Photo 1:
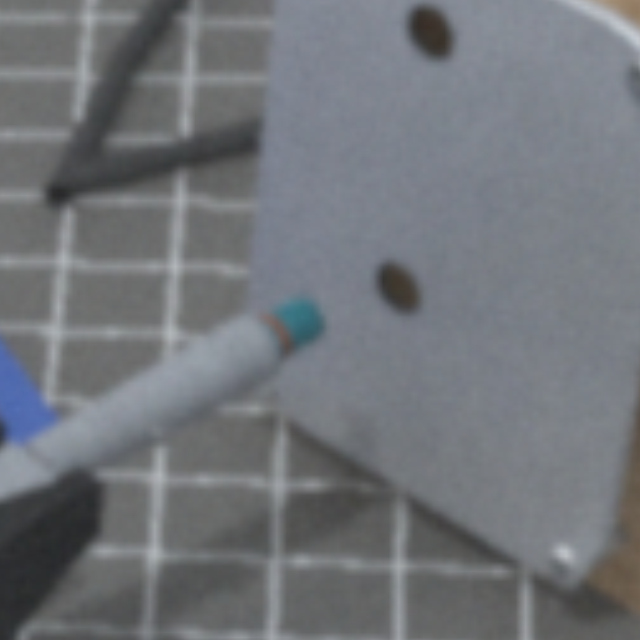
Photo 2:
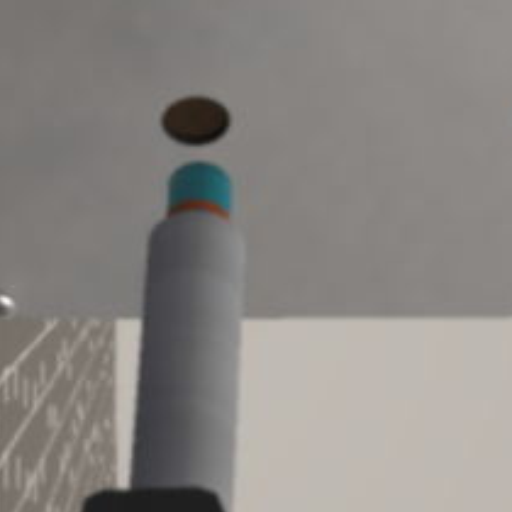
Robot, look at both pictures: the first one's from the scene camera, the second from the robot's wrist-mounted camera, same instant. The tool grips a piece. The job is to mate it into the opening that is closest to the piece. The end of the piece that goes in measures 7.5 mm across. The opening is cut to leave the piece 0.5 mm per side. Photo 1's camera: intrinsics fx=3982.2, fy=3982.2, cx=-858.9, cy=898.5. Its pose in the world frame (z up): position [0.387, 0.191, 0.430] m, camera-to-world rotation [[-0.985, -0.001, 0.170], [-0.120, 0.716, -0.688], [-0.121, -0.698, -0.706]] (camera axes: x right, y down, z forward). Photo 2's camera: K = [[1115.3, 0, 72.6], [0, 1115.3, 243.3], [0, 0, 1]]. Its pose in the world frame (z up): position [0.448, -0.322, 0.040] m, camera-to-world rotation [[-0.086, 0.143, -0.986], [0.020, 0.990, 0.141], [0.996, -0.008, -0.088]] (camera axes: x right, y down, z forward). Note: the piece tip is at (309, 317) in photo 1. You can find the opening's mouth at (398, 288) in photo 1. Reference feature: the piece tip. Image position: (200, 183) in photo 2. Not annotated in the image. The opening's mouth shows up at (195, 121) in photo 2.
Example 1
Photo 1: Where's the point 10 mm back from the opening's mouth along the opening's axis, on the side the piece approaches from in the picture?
(351, 316)
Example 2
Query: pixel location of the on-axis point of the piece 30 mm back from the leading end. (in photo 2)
(187, 386)
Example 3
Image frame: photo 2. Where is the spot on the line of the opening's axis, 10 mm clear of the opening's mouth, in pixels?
(197, 177)
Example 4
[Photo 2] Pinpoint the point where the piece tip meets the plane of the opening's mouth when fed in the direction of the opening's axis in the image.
(197, 98)
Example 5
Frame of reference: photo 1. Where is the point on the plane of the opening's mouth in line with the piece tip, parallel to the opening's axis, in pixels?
(378, 276)
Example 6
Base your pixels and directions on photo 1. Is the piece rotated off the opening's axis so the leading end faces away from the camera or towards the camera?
towards
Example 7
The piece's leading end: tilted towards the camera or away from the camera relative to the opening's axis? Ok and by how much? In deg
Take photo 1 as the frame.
towards, 6°
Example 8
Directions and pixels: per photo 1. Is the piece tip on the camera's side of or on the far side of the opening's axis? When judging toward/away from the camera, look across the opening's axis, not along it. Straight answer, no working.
far side
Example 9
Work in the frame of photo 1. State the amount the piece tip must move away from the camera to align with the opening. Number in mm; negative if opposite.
-2.4
